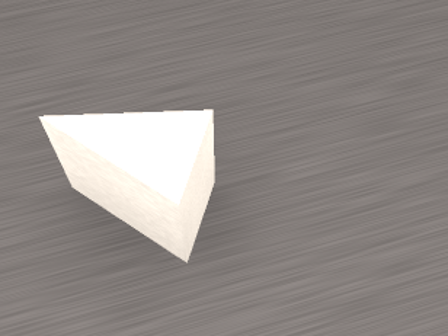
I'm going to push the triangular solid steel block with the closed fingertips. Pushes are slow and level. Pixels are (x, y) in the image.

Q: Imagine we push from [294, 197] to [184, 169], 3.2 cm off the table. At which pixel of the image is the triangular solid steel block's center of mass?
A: [151, 179]

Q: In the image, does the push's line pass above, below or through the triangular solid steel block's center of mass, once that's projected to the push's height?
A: Through it

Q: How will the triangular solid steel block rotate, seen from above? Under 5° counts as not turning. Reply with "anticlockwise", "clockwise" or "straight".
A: straight
